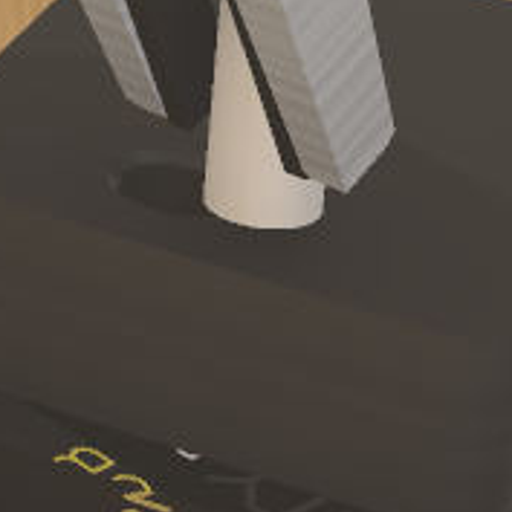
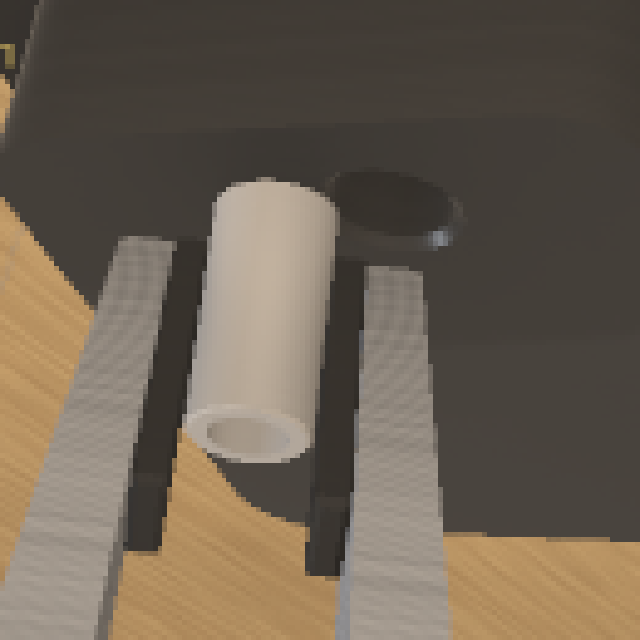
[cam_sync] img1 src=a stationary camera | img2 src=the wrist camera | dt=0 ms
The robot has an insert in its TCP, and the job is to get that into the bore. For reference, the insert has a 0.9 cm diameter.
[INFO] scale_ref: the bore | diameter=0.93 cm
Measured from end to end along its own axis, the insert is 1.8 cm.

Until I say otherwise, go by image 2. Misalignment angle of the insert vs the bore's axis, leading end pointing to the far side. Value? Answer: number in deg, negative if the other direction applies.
0.4
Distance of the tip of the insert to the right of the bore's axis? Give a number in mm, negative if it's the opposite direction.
-8.0
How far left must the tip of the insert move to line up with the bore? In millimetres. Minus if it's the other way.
-8.0
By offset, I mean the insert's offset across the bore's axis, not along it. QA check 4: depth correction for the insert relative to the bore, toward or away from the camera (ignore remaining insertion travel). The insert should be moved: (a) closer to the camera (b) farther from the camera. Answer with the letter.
a
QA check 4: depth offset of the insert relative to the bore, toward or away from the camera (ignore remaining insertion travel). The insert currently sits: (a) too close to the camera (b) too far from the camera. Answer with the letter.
b
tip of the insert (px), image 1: x=262, y=203
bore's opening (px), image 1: x=176, y=182
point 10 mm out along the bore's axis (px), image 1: x=196, y=63
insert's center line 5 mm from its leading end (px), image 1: x=268, y=141
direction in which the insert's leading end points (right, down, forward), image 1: [-0.07, 0.98, 0.18]
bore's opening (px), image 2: x=389, y=212
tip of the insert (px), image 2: x=276, y=213
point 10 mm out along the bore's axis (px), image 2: x=364, y=332
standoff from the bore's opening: 1.7 mm
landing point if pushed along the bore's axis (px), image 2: x=280, y=194
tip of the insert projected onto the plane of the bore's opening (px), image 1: x=259, y=223
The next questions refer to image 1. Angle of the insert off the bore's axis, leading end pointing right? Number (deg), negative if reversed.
4.1
